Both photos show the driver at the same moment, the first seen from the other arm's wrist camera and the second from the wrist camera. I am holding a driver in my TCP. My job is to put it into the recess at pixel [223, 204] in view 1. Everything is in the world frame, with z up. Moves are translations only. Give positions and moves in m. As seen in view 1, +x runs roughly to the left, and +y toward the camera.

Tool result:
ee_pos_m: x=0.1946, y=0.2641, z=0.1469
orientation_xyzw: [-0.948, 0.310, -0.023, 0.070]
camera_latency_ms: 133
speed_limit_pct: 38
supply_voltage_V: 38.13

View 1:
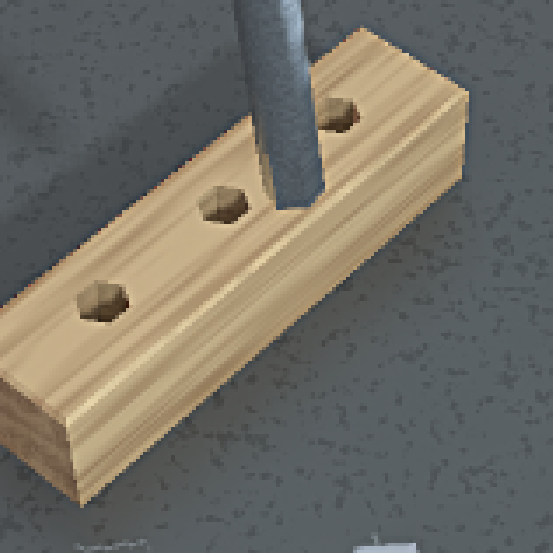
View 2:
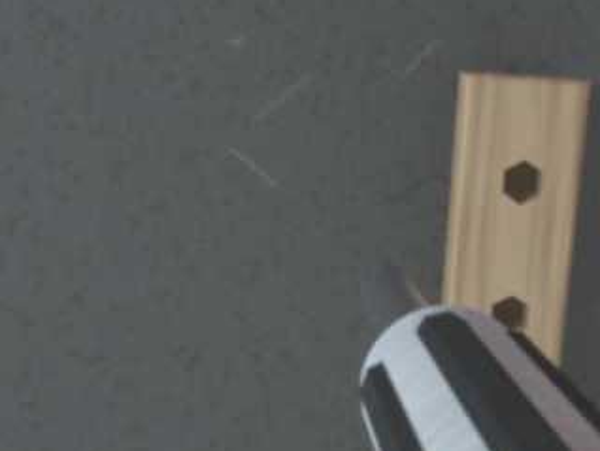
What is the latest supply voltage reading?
38.13 V
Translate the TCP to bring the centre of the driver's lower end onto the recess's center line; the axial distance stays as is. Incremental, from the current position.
x=0.0105, y=-0.0261, z=0.0000
